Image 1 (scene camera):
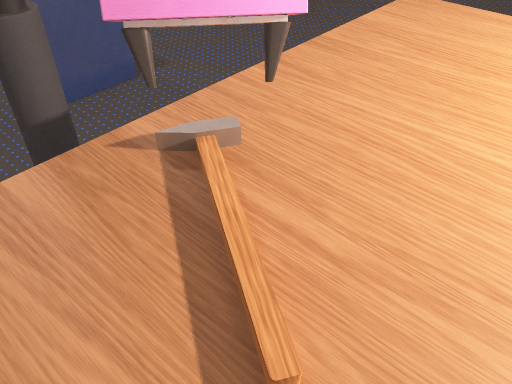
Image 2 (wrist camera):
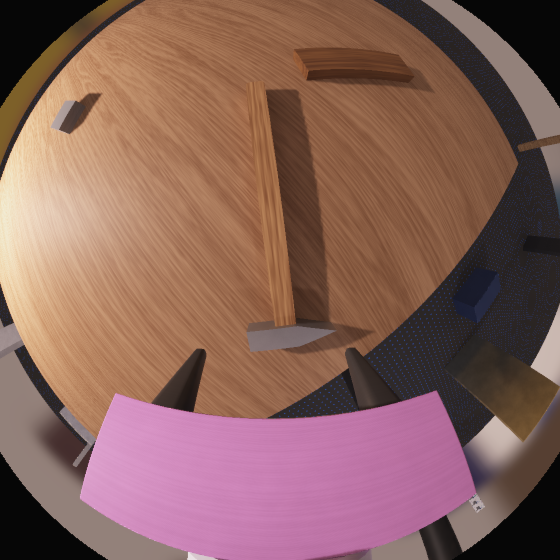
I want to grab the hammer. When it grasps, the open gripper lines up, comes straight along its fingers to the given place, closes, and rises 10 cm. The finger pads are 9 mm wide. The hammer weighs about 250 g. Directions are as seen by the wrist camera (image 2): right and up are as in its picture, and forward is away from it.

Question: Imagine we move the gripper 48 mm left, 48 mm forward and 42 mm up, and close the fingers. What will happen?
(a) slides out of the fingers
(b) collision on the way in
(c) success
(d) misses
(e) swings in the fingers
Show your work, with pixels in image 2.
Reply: Open fingertips: (174, 287) and (275, 287)
Their height above the table: 12 mm
Way in: a finger hits the hammer at (277, 293).
Answer: b
